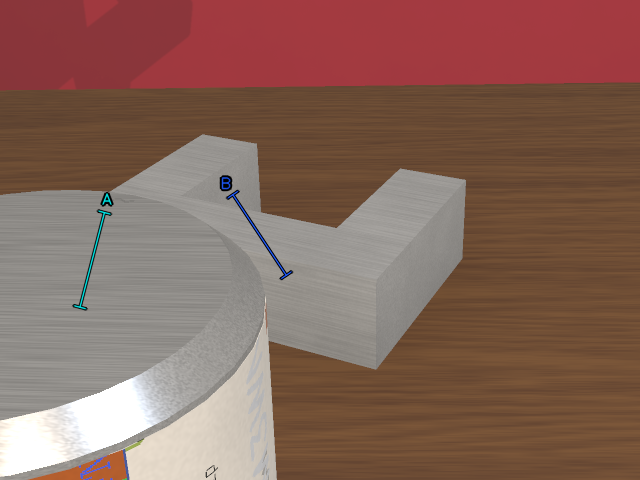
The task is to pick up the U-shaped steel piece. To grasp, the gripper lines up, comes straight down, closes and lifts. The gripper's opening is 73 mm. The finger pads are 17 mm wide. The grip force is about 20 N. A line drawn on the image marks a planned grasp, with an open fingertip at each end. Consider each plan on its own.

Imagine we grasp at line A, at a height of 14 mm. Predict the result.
It slips out of the fingers as they lift.

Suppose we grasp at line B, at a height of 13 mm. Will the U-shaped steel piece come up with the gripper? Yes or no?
No
